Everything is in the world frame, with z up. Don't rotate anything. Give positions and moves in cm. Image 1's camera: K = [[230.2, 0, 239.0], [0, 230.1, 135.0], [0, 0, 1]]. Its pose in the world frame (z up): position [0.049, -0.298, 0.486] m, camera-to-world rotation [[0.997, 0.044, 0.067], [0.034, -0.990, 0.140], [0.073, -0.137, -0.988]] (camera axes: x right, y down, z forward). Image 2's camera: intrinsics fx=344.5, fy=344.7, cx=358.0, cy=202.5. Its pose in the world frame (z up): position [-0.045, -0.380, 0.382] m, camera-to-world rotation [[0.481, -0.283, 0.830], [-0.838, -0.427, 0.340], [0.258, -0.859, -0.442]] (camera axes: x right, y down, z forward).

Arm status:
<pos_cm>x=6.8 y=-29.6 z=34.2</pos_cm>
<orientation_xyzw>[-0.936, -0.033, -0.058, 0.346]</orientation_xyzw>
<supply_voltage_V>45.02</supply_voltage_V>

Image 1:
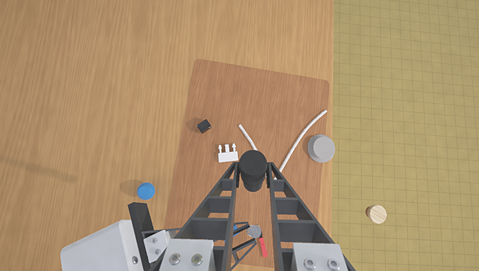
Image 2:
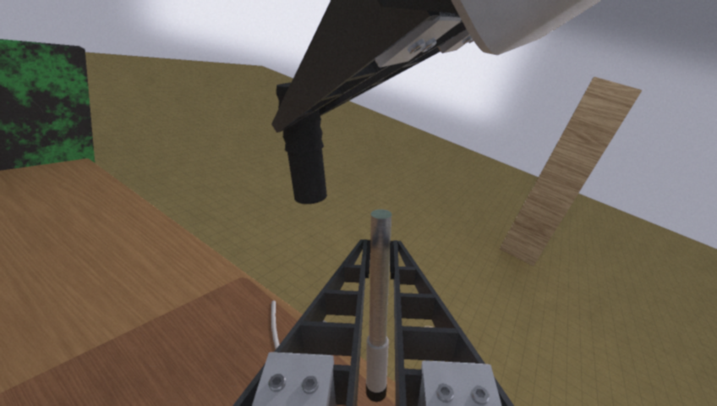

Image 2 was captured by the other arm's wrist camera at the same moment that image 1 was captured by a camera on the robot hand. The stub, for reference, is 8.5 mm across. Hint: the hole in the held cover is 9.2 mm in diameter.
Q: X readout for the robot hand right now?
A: 6.8

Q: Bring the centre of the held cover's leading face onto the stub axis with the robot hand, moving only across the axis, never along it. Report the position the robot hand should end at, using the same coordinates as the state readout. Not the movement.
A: x=6.9 y=-32.9 z=35.0
